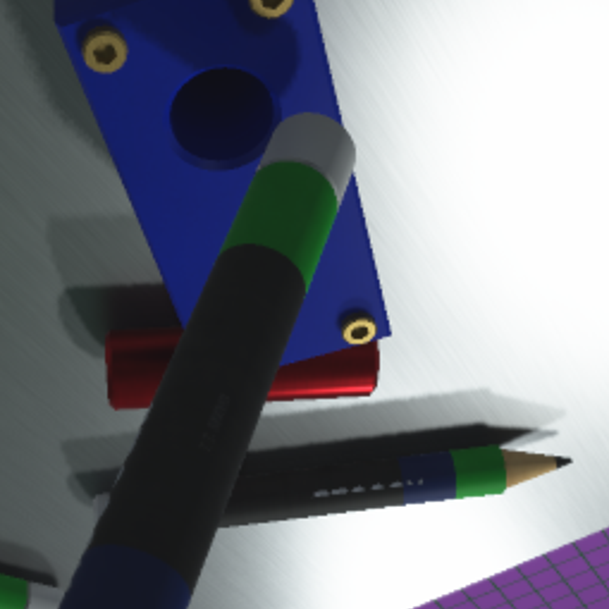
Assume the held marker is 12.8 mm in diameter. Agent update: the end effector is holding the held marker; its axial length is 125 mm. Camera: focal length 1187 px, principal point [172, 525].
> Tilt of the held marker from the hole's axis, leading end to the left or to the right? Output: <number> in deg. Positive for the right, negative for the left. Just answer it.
22
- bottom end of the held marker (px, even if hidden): [314, 147]
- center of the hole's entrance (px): [222, 119]
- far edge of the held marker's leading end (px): [319, 178]
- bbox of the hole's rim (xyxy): [170, 71, 274, 164]
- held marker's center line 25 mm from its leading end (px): [269, 257]
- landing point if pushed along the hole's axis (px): [306, 111]
